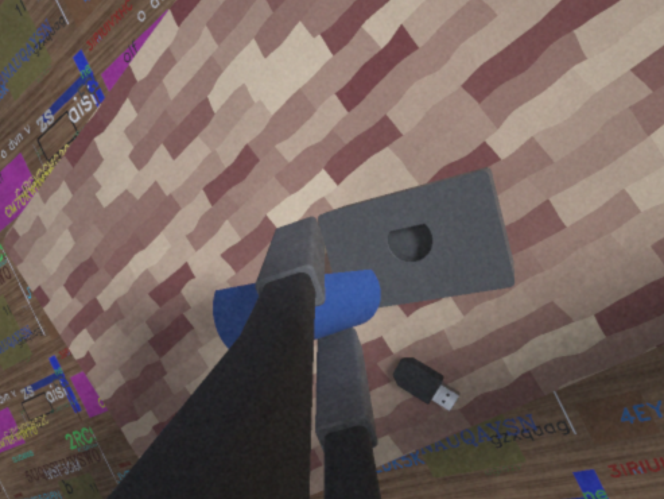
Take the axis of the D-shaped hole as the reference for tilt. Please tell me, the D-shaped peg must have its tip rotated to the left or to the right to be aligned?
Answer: To the left.

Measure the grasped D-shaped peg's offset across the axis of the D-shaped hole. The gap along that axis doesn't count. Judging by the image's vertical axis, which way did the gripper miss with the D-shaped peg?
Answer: Down

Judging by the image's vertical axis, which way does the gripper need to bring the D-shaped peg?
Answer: Up

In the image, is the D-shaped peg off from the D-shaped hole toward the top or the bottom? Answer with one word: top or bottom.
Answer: bottom

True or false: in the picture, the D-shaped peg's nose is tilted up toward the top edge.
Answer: False

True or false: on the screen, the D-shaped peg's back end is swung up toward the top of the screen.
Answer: True

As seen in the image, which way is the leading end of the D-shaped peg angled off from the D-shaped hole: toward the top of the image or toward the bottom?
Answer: bottom

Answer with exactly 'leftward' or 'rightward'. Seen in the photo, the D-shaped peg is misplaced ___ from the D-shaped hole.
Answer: leftward
